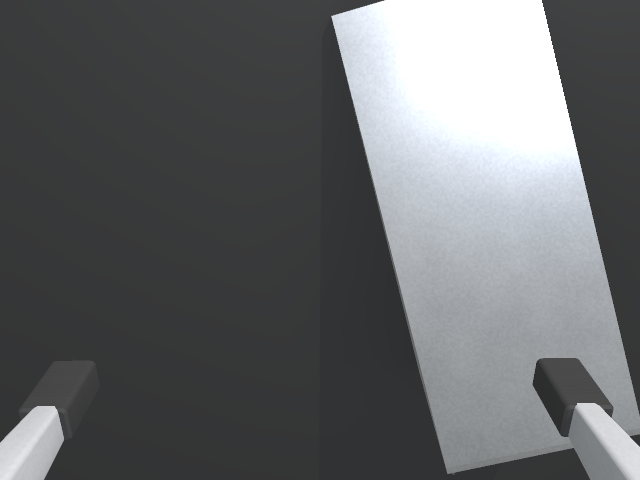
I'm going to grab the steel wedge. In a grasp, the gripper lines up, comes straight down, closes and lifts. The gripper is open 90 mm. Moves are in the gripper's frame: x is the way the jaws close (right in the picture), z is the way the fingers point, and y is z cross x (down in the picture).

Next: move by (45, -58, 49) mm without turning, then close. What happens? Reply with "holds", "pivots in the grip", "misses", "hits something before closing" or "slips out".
slips out
